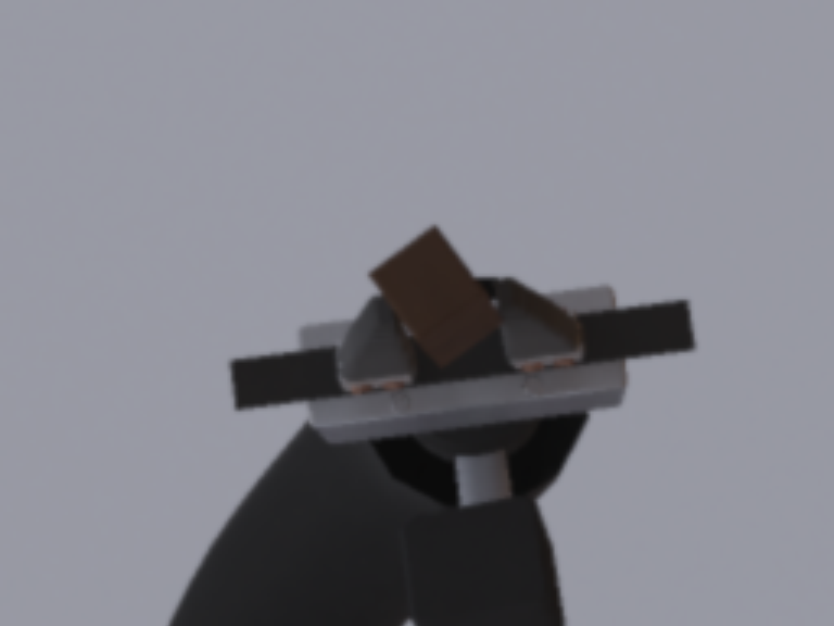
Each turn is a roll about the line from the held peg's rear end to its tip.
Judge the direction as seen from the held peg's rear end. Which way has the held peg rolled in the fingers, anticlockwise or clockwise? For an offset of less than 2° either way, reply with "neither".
clockwise

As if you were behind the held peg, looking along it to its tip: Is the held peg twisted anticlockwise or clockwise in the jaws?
clockwise

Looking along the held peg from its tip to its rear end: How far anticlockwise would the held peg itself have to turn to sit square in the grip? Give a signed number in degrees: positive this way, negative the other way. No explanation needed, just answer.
-28
